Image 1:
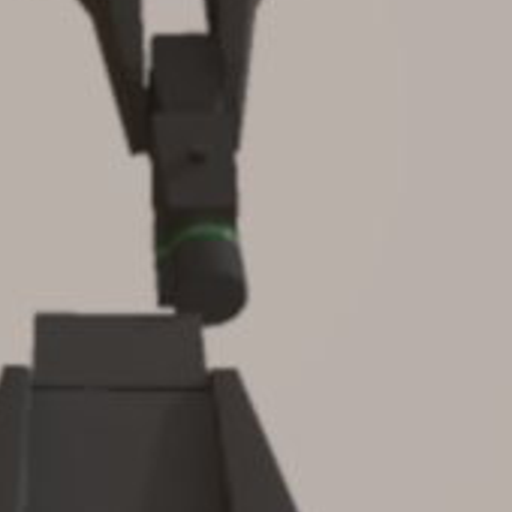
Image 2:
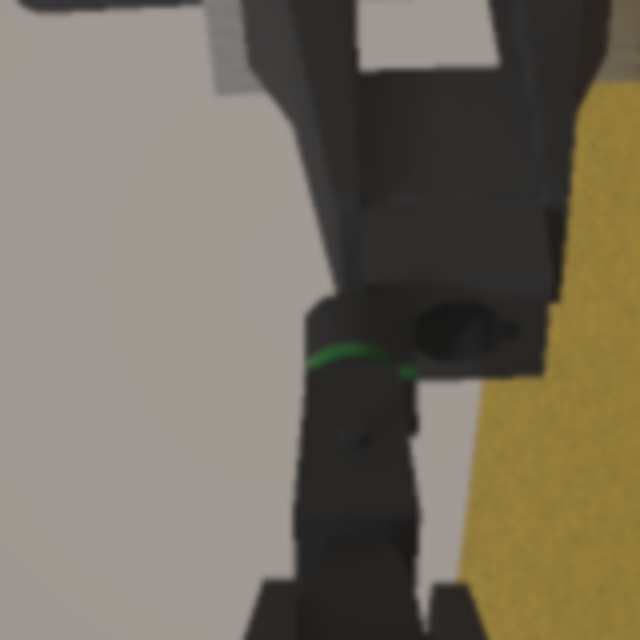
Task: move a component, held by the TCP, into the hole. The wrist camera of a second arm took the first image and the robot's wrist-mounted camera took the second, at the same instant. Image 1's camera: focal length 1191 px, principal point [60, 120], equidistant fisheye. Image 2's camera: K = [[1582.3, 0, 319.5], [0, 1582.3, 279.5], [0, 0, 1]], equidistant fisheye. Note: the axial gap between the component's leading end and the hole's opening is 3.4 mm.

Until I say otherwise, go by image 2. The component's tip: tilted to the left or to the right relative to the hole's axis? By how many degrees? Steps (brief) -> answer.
Tip at [350, 321]
30 mm back along its center line: [357, 603]
If it were straight, that would be at [355, 604]
The difference has a component of 2.5 px to the right
At about 12.53 px/mm, that's 2.5 / 12.53 = 0.2 mm
Its back end leans asin(0.2 / 30) = 0° that way
Answer: 0°
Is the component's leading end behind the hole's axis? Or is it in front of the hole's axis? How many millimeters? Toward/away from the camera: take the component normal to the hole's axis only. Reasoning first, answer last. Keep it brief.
Image 2: tip at [350, 321], hole at [457, 332]
Image 1: tip at [209, 300], hole at [115, 362]
Let g be the gap along the axis, d the offset away from image 2's camera, and s the offset to the right in image 2
s ≈ -10.0 mm
In image 2 it looks -1.8 mm out along the axis: 0.76 g + 0.65 d + 0.03 s = -1.8
In image 1 it looks 6.4 mm out along the axis: 0.71 g - 0.7 d + 0.05 s = 6.4
Solving: g = 3.5 mm, d = -6.4 mm
Answer: in front, 6.4 mm
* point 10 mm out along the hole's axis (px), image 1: [113, 300]
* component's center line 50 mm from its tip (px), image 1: [177, 60]
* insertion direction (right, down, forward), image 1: [-0.02, 0.56, -0.83]
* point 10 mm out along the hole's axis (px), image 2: [463, 415]
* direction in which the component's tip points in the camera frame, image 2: [-0.01, -0.73, 0.68]
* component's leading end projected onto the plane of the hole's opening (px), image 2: [349, 293]
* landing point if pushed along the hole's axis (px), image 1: [212, 322]
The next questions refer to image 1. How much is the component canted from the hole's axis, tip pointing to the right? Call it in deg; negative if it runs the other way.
0
